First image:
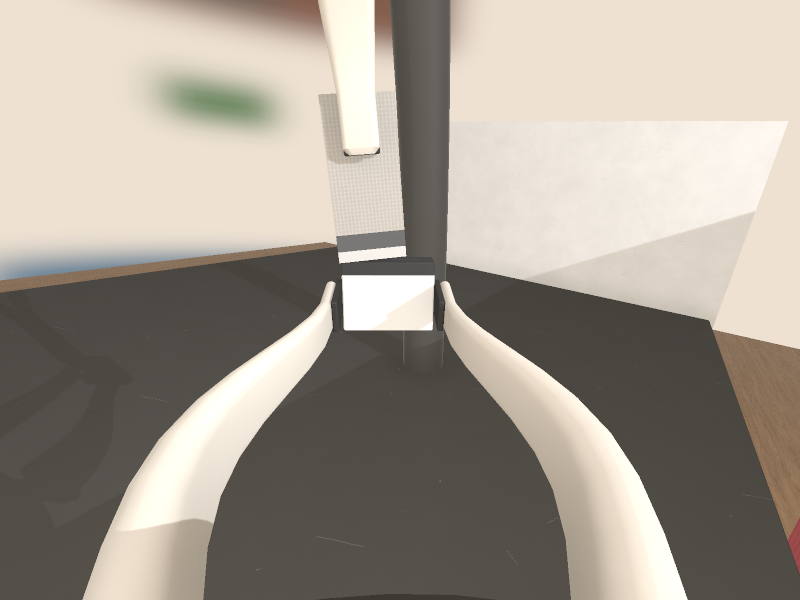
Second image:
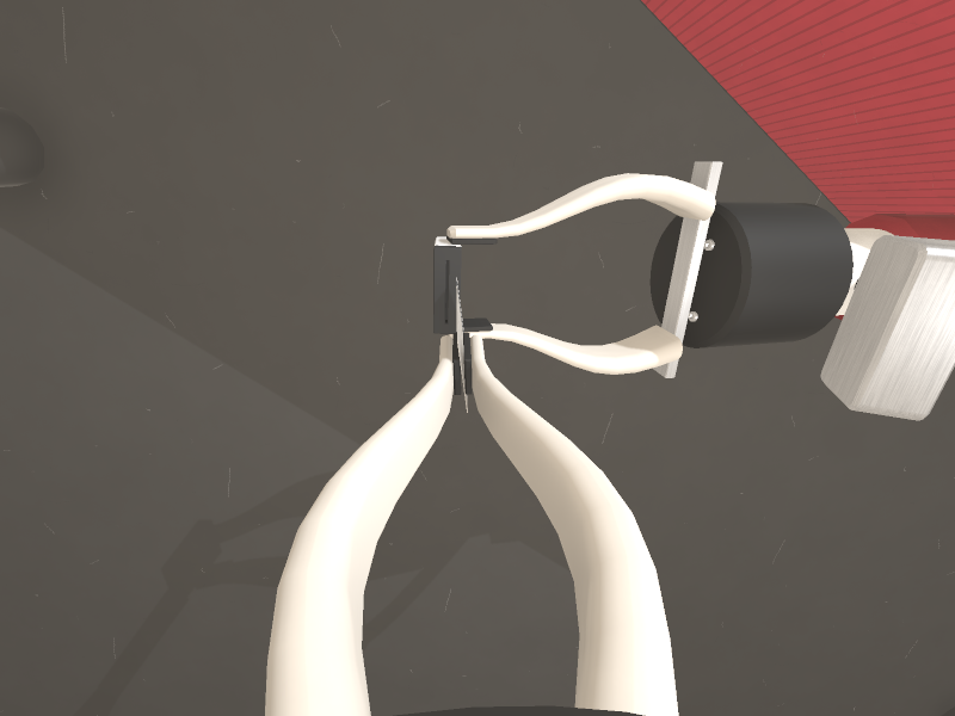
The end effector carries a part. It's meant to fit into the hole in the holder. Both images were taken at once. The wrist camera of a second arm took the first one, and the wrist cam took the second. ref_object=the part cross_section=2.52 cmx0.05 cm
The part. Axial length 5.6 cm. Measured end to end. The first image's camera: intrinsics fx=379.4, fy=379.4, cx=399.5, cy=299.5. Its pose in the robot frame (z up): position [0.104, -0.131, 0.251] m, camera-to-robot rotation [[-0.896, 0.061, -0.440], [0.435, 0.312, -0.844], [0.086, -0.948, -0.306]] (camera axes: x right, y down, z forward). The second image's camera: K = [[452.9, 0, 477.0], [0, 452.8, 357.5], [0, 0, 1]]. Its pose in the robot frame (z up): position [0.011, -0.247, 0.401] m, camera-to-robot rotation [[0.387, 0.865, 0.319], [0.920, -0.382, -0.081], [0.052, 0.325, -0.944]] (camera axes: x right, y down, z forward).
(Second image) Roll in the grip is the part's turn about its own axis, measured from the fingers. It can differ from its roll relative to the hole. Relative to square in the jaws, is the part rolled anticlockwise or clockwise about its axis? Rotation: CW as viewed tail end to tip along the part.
Anticlockwise
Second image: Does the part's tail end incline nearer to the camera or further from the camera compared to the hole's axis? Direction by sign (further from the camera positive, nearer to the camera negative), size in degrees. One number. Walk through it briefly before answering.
If it were straight, the part would be seen about 17° from end-on
It's seen about 22° from end-on
Its tail end leans 22 - 17 = 5° further from the camera, so its tip points nearer to the camera
Final answer: 5
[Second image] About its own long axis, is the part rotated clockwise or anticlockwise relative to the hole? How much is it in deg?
8° anticlockwise
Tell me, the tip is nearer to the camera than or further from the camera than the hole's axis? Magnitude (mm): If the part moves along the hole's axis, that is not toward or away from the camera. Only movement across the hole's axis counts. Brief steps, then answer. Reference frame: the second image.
The second image: tip at [460, 307], hole at [446, 292]
The first image: tip at [373, 259], hole at [388, 259]
Let g be the gap along the axis, d the offset away from the second image's camera, and s the offset to the right in the second image
s ≈ 5.4 mm
In the second image it looks 5.6 mm out along the axis: 0.26 g + 0.96 d - 0.05 s = 5.6
In the first image it looks 0.0 mm out along the axis: 0.98 g - 0.21 s = 0.0
Solving: g = 1.2 mm, d = 5.8 mm
Final answer: 5.8 mm further
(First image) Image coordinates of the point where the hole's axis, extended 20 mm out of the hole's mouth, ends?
[388, 207]
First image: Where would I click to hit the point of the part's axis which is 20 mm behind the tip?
[367, 205]
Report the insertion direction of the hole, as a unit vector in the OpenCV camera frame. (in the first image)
[-0.01, 0.95, 0.31]
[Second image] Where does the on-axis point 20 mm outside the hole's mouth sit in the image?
[446, 307]
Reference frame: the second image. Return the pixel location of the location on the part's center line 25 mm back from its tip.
[461, 333]
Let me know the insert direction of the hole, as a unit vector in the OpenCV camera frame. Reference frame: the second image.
[-0.05, -0.40, 0.92]
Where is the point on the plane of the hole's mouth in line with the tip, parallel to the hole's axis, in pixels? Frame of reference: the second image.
[460, 306]
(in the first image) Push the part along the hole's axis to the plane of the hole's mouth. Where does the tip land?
[373, 262]
